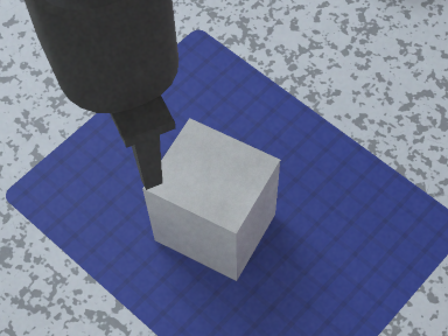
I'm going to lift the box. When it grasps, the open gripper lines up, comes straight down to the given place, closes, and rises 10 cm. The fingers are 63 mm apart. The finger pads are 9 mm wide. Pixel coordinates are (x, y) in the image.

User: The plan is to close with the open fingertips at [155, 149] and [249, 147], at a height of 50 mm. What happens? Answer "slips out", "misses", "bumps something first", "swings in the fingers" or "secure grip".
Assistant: slips out
